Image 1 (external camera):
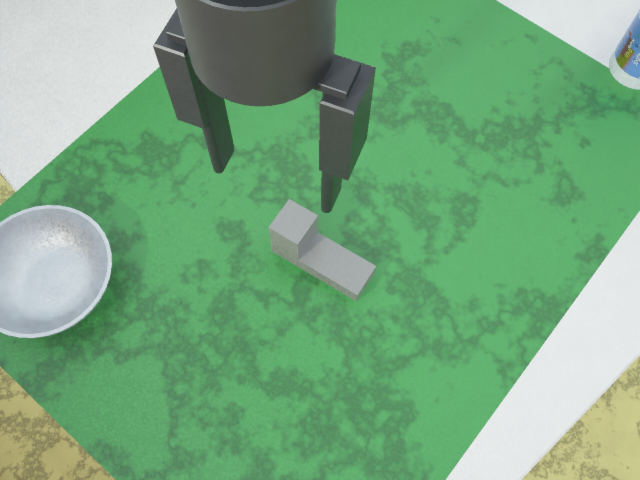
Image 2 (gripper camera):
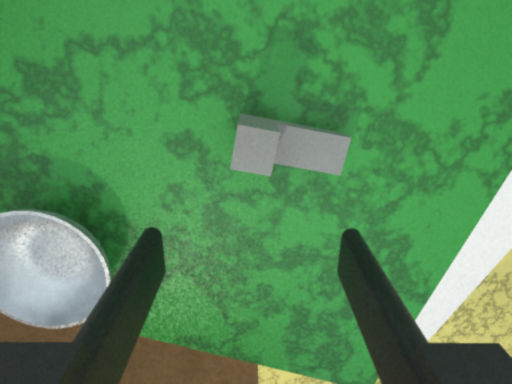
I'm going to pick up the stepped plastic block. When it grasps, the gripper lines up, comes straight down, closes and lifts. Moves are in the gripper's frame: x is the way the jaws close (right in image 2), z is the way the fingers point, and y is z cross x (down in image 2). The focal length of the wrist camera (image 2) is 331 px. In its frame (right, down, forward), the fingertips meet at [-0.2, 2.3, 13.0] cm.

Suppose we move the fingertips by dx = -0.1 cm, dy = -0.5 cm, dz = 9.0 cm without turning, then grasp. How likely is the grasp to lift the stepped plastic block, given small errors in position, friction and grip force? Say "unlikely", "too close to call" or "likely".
unlikely

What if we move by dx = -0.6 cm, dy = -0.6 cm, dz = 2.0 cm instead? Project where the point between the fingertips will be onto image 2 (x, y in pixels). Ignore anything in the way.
[238, 215]

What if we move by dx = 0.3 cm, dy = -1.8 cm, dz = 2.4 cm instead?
[259, 186]

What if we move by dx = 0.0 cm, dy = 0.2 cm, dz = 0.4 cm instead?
[251, 250]

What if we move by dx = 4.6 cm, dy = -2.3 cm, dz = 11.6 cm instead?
[318, 134]

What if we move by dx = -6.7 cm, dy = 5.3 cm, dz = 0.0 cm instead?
[101, 353]

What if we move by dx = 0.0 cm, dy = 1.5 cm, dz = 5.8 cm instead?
[252, 220]

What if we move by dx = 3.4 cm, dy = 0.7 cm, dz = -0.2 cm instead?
[337, 271]
